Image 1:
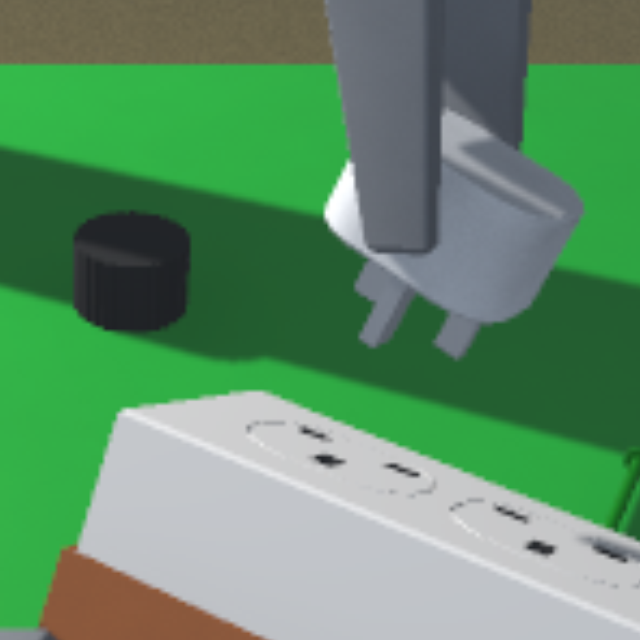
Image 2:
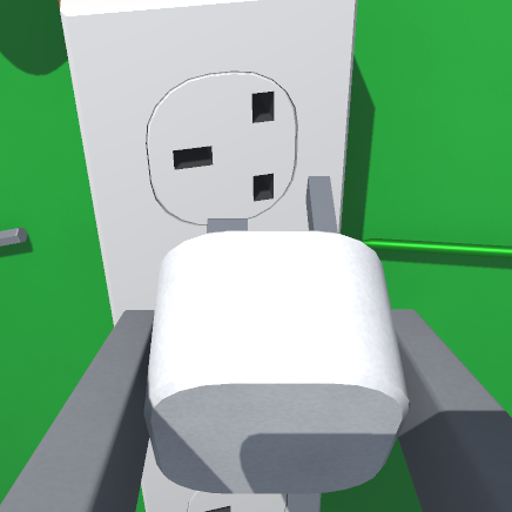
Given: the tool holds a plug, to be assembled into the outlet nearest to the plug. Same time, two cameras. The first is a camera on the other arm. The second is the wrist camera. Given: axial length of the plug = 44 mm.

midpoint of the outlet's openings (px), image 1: (341, 456)
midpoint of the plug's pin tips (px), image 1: (389, 332)
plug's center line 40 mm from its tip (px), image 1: (474, 173)
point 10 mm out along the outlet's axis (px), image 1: (355, 412)
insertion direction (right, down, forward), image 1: [-0.30, 0.95, 0.12]
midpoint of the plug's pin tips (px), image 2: (265, 223)
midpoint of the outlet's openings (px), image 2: (224, 153)
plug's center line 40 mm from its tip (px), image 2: (272, 421)
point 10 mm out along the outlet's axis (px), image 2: (233, 175)
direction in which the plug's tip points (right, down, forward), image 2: [0.00, -0.71, 0.70]
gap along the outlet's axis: 28.4 mm
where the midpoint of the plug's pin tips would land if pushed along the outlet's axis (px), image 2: (235, 154)
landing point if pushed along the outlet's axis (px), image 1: (349, 456)

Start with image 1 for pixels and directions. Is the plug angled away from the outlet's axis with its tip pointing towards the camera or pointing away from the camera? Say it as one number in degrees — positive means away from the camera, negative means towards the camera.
17

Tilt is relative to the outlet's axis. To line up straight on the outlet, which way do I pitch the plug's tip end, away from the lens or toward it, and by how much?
Toward the lens, 17°

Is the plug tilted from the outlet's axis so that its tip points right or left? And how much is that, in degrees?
left, 9°

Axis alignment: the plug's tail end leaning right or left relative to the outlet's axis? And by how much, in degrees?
right, 9°

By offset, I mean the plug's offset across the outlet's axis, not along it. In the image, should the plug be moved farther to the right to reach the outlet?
No

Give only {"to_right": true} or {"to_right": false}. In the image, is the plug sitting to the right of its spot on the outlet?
{"to_right": true}

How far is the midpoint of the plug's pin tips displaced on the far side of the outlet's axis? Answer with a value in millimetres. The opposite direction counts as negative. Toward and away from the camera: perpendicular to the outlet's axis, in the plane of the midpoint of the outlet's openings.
2.3

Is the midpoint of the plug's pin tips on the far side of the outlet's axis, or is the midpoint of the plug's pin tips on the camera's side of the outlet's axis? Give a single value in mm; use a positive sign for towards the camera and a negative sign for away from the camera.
-2.3

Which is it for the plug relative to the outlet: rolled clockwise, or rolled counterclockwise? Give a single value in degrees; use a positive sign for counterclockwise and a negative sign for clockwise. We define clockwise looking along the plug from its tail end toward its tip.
0

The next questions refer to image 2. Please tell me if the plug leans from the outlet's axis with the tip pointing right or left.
right

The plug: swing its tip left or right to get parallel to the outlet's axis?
left

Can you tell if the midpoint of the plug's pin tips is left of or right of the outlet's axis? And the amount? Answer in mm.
right, 2.4 mm

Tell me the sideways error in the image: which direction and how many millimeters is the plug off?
Right, 2.4 mm

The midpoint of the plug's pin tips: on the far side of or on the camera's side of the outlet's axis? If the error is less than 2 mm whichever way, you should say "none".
none

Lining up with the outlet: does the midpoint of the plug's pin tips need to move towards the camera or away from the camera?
towards
